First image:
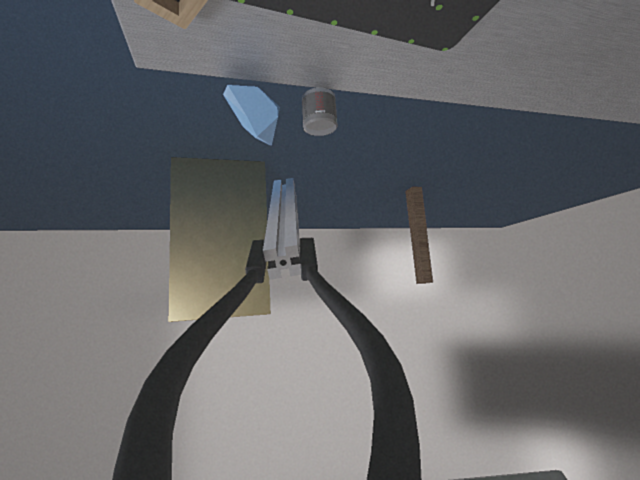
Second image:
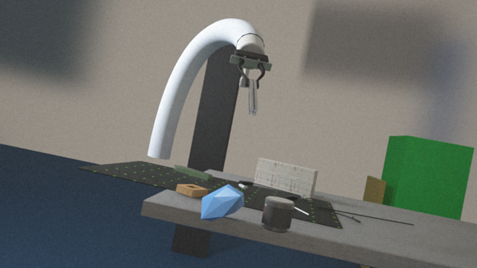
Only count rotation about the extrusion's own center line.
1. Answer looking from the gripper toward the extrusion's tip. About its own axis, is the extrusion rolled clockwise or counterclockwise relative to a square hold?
counterclockwise
